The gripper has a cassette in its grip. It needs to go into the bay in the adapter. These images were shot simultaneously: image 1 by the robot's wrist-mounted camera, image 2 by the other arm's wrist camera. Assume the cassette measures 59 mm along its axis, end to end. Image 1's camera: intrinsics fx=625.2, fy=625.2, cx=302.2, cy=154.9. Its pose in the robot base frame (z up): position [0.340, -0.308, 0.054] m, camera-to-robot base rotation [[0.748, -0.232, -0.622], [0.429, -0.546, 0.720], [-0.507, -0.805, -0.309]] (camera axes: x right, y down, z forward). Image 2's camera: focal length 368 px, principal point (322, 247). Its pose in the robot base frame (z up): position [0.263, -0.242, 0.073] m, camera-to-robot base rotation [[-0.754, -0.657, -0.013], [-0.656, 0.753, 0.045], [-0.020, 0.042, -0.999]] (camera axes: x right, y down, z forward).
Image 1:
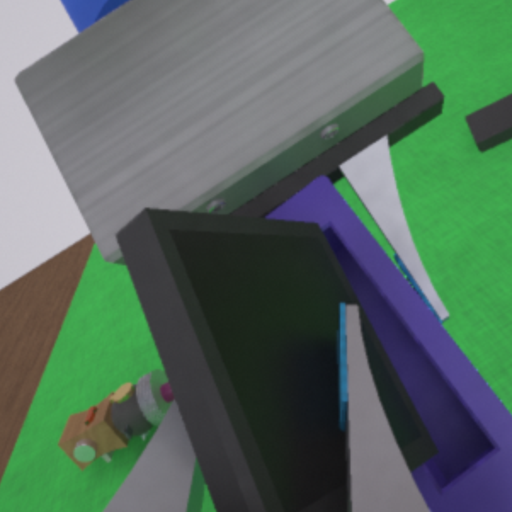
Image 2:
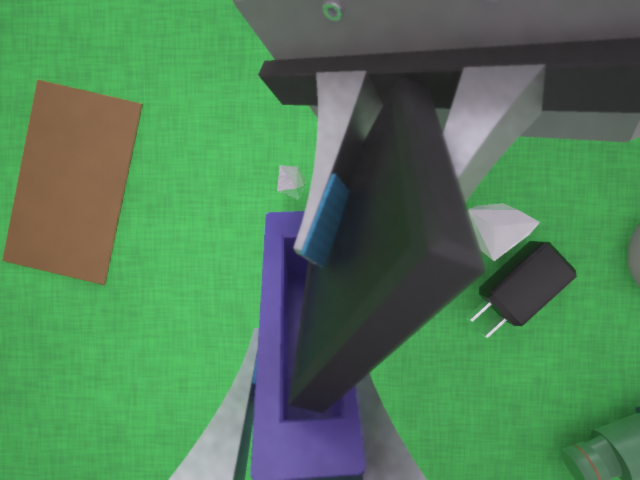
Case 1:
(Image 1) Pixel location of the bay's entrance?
(380, 344)
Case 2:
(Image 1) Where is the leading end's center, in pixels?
(362, 336)
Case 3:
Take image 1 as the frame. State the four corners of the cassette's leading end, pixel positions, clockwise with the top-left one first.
(302, 243), (319, 231), (432, 446), (411, 457)
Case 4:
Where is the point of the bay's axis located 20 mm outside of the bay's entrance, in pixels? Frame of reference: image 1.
(365, 334)
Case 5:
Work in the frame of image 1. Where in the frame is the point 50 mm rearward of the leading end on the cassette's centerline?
(220, 368)
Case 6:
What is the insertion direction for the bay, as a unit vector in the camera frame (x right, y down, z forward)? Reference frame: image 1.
[0.26, 0.37, 0.89]
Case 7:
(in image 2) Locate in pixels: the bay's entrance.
(307, 308)
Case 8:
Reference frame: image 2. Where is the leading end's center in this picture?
(314, 311)
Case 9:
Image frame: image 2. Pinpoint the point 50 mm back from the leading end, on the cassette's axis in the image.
(407, 178)
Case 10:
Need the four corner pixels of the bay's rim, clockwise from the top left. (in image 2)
(283, 236), (324, 234), (341, 415), (282, 419)
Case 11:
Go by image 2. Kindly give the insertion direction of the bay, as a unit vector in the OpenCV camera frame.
[-0.01, 0.68, 0.74]
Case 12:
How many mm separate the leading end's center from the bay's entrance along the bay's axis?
3.5 mm
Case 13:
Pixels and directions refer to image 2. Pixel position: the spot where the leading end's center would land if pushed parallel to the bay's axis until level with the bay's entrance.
(314, 318)
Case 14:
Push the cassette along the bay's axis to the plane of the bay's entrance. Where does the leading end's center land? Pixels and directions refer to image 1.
(364, 338)
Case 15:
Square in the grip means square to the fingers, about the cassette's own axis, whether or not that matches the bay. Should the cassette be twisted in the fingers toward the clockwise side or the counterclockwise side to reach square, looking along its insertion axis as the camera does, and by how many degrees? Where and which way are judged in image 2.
the clockwise side, 33 degrees
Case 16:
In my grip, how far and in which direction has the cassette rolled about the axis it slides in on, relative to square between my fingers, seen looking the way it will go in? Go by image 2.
33° counterclockwise
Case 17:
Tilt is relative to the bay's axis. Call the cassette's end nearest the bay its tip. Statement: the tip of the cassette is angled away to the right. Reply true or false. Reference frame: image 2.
false
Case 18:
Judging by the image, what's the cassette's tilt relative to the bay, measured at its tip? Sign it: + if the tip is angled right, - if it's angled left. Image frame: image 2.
-22°
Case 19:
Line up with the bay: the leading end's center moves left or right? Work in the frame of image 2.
left
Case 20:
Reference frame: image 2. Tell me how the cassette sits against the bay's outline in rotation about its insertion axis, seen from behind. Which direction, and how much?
Clockwise, 8 degrees
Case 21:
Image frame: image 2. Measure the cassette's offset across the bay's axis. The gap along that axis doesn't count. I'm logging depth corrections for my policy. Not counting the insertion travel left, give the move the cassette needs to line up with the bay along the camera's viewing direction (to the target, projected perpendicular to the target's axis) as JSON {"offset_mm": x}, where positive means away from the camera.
{"offset_mm": 3.2}
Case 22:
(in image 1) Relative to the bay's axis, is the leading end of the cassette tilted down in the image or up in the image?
up
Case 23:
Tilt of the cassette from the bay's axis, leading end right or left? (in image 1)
right
